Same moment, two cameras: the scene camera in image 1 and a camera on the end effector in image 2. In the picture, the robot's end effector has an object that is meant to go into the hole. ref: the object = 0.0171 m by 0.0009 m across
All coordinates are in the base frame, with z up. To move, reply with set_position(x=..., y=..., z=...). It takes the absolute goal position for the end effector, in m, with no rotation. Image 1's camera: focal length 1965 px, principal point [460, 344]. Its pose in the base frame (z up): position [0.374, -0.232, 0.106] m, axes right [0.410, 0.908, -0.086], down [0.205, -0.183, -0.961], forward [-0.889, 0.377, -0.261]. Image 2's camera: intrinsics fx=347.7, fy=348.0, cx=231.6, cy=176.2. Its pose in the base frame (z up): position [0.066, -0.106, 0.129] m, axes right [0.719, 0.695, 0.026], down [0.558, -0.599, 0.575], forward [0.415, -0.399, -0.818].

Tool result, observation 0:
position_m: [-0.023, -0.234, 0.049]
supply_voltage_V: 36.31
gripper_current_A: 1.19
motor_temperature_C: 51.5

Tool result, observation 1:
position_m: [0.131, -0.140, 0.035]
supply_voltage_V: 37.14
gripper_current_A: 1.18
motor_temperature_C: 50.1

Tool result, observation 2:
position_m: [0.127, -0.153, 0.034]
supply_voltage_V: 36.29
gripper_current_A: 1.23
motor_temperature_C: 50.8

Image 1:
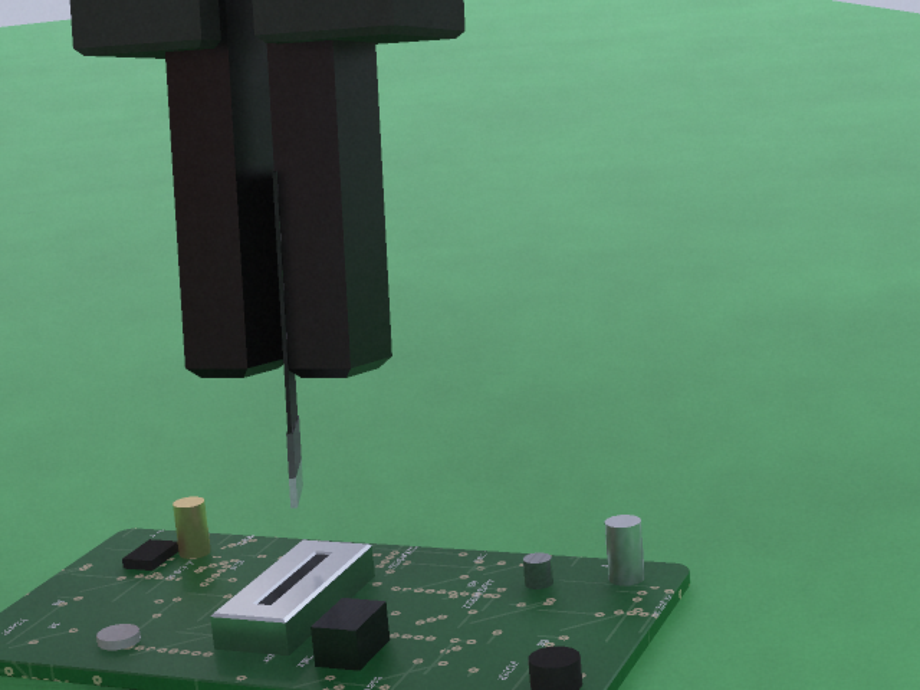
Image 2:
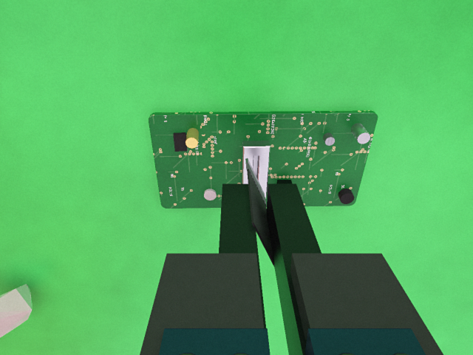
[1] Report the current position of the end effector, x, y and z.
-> [0.127, -0.153, 0.034]

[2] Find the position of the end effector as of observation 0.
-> [-0.023, -0.234, 0.049]

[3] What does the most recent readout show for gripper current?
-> 1.23 A
